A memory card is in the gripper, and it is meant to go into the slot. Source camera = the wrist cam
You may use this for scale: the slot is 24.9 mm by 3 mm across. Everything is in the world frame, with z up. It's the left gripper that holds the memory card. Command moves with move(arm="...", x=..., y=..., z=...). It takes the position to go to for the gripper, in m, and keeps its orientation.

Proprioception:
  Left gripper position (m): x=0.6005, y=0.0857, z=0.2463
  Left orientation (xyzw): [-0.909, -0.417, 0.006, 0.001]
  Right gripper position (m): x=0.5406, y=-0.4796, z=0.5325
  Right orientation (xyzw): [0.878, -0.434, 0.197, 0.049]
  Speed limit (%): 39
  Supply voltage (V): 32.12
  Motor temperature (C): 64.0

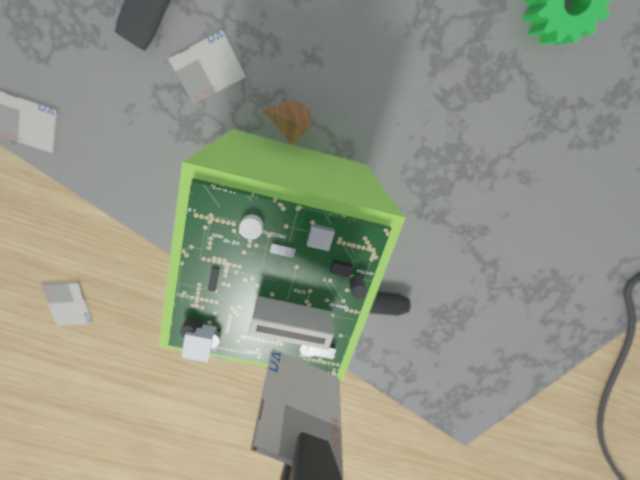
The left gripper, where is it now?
x=0.6005, y=0.0857, z=0.2463
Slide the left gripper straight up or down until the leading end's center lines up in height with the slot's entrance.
move(arm="left", x=0.6005, y=0.0857, z=0.2329)
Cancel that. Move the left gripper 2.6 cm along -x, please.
move(arm="left", x=0.5745, y=0.0857, z=0.2463)
